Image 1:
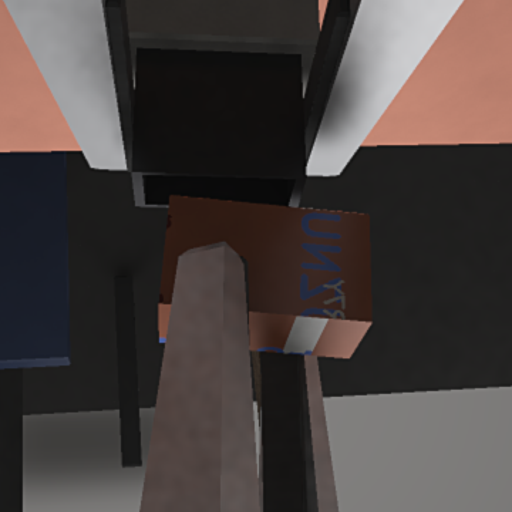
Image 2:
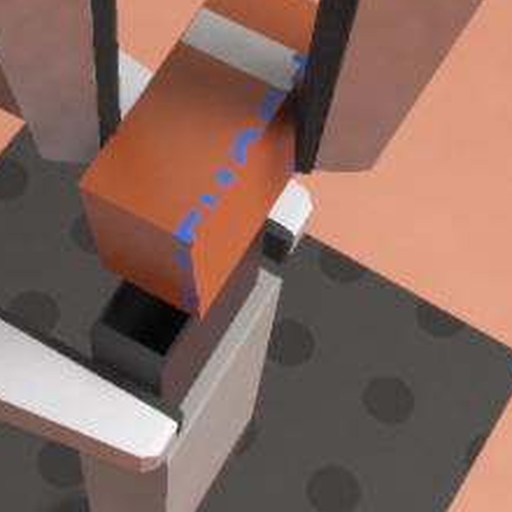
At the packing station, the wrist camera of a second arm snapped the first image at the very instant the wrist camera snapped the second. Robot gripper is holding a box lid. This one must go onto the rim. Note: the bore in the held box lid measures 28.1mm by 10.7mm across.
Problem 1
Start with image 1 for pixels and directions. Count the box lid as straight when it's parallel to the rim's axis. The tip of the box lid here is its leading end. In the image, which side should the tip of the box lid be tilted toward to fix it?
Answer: Left
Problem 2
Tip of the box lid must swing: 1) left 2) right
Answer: 1
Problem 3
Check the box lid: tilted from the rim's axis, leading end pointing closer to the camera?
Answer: No
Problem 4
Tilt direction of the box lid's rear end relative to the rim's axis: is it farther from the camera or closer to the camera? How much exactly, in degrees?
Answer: 5° closer
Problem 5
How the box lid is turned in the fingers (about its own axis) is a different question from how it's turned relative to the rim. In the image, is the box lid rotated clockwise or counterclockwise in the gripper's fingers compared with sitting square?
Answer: clockwise
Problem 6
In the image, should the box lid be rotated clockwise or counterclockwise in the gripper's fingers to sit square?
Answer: counterclockwise
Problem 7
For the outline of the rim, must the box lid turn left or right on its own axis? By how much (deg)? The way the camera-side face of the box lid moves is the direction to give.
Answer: 1° left
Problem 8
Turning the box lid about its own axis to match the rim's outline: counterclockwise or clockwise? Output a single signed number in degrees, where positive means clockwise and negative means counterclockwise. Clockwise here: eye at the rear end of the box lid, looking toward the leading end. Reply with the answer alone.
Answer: -1
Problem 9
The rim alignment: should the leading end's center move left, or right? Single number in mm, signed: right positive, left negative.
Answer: -7.4
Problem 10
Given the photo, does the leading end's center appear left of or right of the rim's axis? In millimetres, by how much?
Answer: 7.4 mm right
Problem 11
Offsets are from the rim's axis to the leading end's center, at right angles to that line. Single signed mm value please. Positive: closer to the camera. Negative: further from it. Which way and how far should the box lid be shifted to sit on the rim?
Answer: 1.2
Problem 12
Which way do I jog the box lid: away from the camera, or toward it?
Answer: toward
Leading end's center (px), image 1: [264, 228]
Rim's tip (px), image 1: [218, 192]
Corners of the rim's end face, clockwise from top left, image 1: [131, 172], [306, 177], [297, 210], [135, 206]
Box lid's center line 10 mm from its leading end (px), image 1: [262, 282]
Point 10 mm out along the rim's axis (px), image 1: [218, 247]
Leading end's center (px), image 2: [219, 191]
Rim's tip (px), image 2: [182, 262]
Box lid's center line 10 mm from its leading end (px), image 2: [215, 144]
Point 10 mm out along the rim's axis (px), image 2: [184, 220]
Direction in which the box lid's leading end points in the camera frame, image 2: [0.05, 0.27, 0.96]
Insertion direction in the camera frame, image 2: [-0.04, 0.29, 0.96]
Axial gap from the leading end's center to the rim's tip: 6.0 mm
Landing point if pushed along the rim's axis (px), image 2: [216, 217]
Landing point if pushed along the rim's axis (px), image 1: [263, 195]
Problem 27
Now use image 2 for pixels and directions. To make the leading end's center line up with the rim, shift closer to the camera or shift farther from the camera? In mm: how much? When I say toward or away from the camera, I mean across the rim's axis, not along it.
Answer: 6.5 mm closer
